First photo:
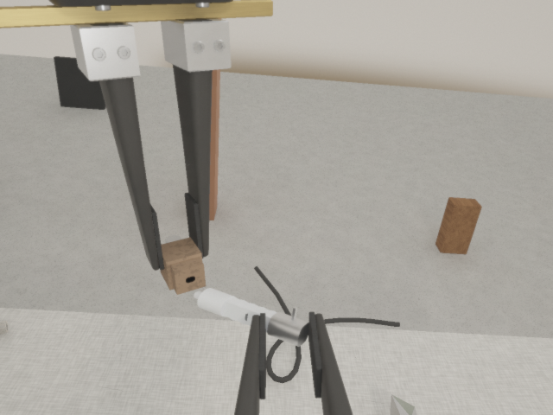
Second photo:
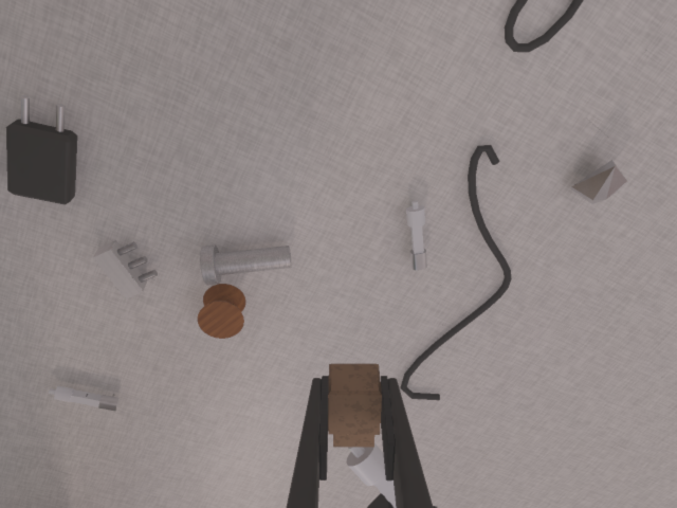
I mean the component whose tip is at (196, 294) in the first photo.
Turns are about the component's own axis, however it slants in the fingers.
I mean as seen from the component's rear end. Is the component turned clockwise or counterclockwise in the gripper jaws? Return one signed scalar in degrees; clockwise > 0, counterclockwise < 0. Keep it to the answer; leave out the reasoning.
21
